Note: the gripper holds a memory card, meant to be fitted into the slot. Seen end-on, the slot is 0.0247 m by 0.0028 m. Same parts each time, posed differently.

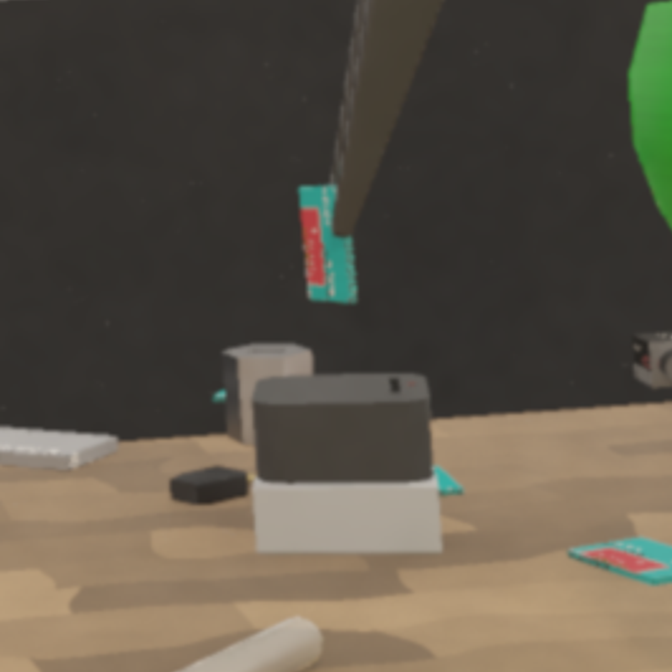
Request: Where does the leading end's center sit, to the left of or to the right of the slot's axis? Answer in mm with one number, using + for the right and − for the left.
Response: -15.5
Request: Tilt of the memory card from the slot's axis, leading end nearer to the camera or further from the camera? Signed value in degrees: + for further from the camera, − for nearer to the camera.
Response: -3
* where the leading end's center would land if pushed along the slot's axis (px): (338, 393)

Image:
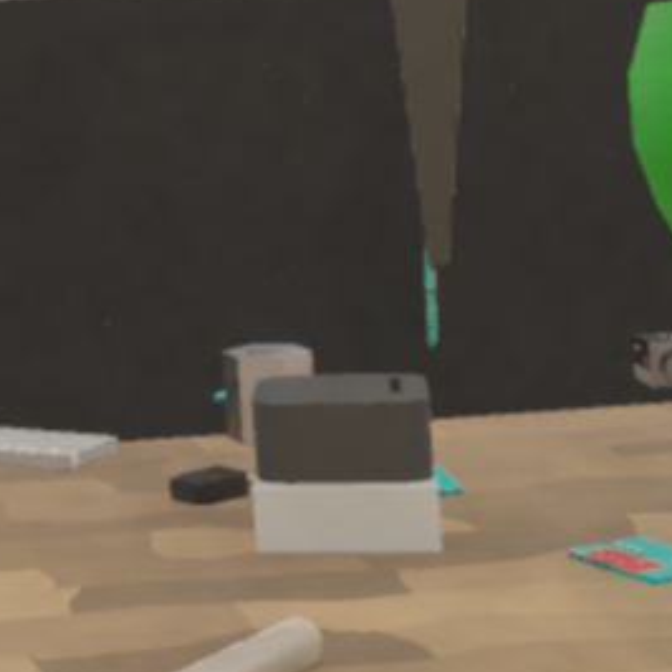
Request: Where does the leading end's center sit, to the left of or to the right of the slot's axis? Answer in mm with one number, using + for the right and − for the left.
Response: 11.2
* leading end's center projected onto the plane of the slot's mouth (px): (435, 379)

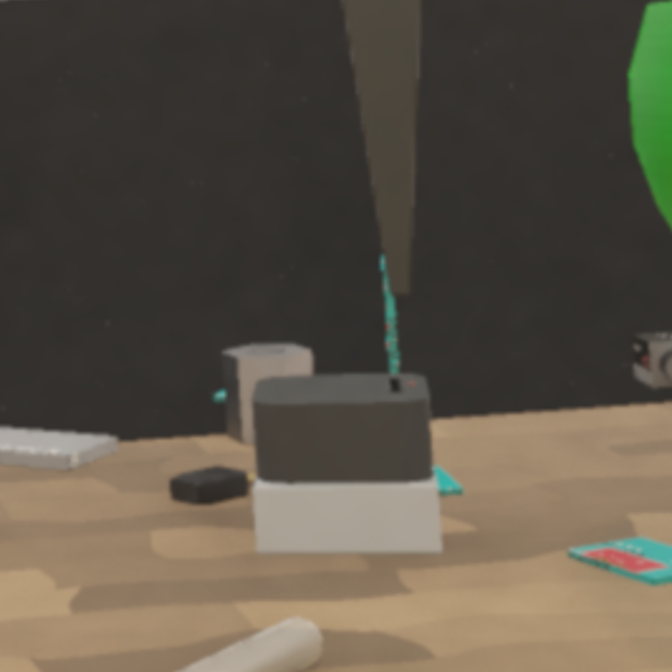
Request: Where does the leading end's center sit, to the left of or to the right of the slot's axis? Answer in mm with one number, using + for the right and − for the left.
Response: 0.0
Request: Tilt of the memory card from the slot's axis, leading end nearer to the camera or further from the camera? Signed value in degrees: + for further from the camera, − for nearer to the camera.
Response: 0
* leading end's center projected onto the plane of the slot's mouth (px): (394, 385)

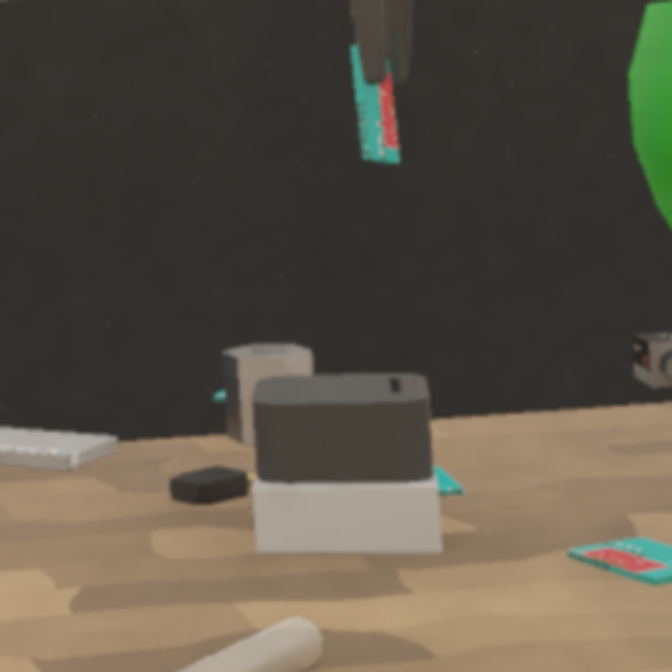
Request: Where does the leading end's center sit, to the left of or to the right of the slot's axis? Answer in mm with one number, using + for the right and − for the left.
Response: 0.2
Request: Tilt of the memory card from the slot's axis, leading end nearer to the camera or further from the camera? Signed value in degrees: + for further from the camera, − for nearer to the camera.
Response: -8
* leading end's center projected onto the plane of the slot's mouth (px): (395, 387)

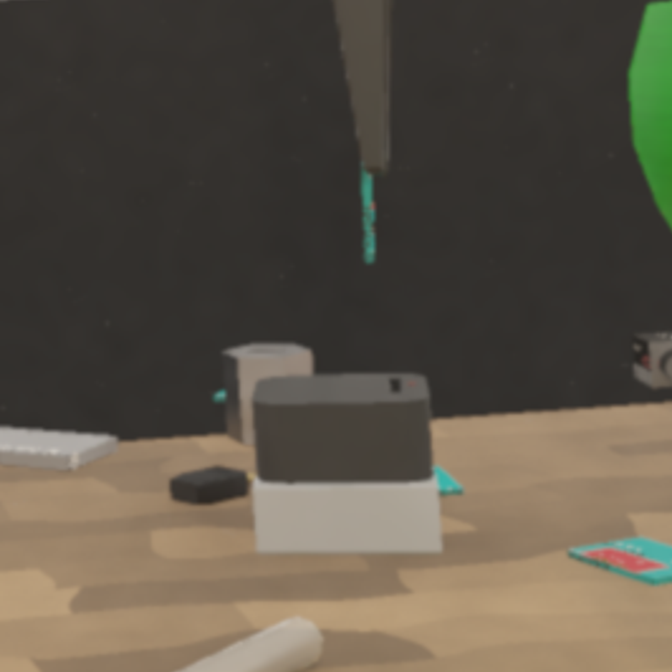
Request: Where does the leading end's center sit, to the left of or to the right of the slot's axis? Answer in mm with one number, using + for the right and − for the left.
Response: -4.6
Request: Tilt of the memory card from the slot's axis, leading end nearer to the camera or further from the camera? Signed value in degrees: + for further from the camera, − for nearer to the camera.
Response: 10
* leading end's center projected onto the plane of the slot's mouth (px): (378, 387)

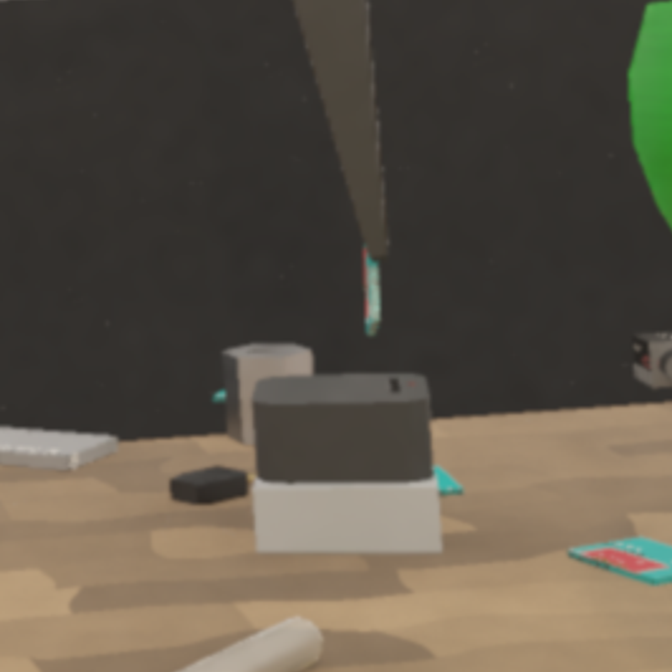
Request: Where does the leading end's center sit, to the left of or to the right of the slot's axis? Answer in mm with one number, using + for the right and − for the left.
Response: -5.0
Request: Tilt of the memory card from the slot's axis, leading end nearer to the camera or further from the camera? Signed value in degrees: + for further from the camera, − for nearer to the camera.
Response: -19
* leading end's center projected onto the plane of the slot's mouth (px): (376, 377)
